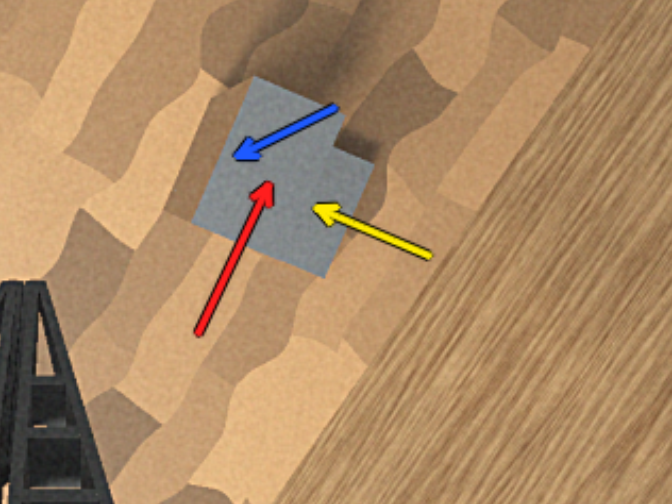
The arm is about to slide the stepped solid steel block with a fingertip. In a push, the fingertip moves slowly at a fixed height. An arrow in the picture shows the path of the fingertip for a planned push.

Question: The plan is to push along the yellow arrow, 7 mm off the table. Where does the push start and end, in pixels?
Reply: From [428, 255] to [317, 208]

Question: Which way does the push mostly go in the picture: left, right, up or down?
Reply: left

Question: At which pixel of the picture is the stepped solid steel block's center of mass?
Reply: [251, 174]

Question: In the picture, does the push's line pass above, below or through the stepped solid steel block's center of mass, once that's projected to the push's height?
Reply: Through it

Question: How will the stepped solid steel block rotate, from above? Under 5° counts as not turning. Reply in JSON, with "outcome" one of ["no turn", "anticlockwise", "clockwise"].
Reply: {"outcome": "no turn"}
